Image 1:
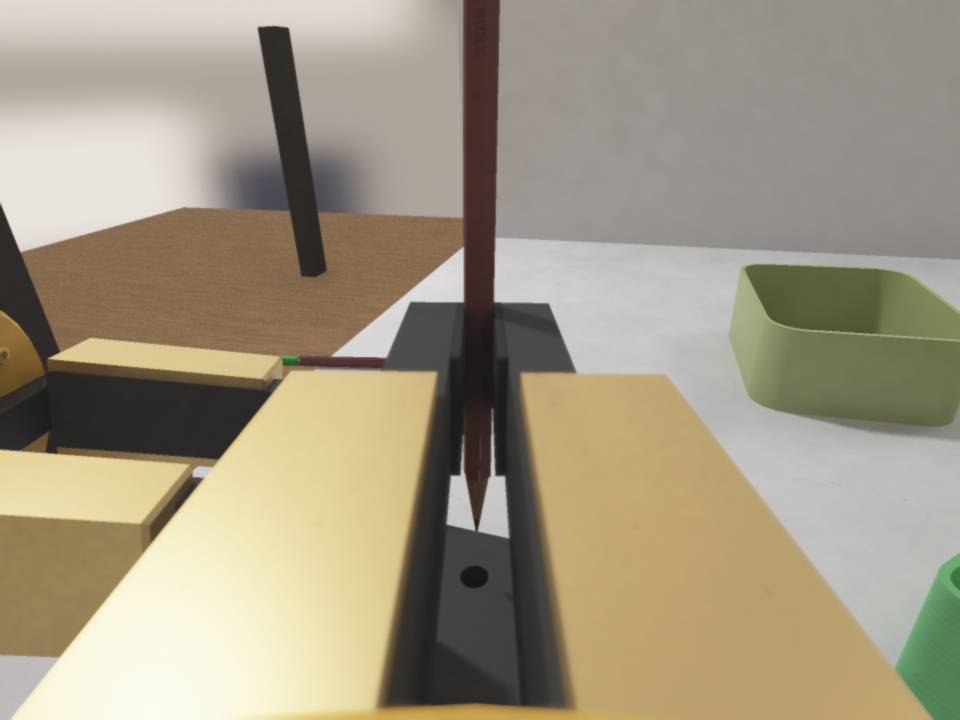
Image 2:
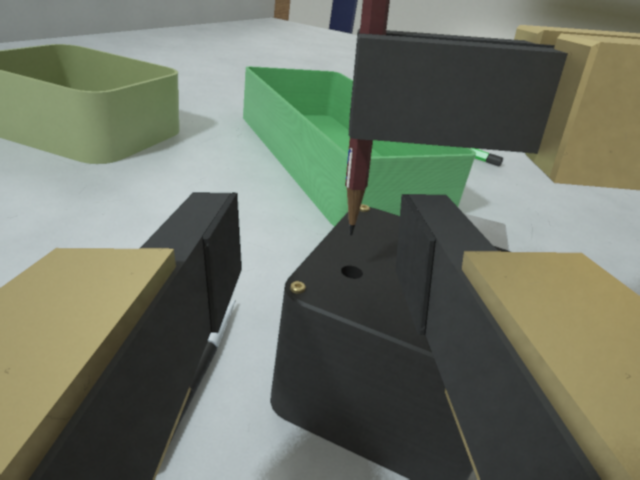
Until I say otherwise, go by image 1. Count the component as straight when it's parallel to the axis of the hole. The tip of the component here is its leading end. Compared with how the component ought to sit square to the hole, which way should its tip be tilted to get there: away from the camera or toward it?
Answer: Away from the camera

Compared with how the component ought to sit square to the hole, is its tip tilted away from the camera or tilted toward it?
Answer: Toward it

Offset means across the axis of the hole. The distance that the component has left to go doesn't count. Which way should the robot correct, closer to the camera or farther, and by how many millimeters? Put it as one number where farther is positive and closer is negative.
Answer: -2.6 mm

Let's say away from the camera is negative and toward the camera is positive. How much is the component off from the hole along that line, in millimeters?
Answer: -2.6 mm

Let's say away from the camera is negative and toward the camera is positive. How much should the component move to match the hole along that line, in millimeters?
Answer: +2.6 mm

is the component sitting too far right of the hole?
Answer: yes

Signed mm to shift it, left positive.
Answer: 1.1 mm

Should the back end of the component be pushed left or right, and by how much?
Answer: Left, 2°

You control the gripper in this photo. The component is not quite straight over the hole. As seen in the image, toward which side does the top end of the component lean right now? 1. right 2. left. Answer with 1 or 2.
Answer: 1
